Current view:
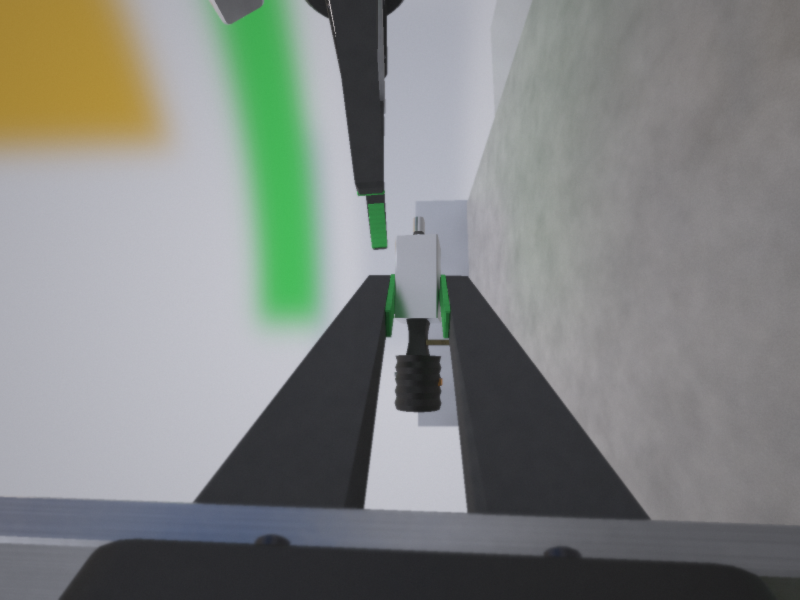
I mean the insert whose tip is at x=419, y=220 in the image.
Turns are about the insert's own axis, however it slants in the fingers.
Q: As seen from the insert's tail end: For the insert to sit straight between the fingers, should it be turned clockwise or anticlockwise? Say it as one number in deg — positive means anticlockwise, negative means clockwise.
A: -8
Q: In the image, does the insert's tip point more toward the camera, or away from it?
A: Away
